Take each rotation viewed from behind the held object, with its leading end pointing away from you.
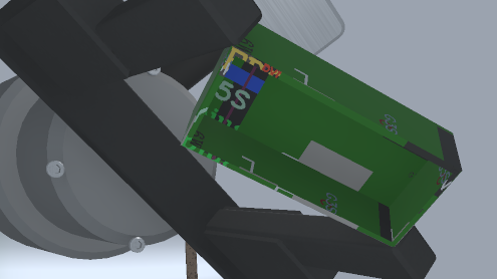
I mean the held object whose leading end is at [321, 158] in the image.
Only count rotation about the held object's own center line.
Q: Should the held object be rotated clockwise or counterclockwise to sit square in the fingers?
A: counterclockwise
